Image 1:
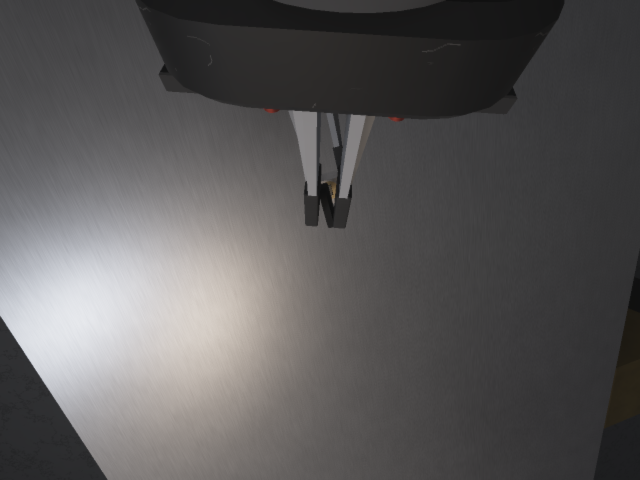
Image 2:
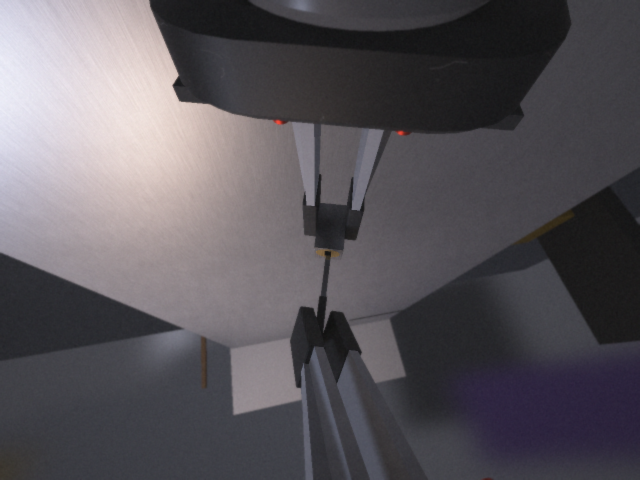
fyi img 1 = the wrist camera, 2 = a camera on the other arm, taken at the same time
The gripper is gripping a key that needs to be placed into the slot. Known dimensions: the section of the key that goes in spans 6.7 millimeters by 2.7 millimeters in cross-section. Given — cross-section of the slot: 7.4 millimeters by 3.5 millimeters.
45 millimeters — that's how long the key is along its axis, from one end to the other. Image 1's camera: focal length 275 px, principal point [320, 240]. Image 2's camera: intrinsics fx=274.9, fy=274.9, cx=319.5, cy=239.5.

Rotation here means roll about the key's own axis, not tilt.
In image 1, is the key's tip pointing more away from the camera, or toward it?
away

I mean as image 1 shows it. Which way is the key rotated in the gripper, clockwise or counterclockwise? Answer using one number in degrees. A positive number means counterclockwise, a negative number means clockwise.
18

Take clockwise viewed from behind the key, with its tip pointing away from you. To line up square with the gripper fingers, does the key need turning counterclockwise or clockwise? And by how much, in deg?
18 degrees clockwise
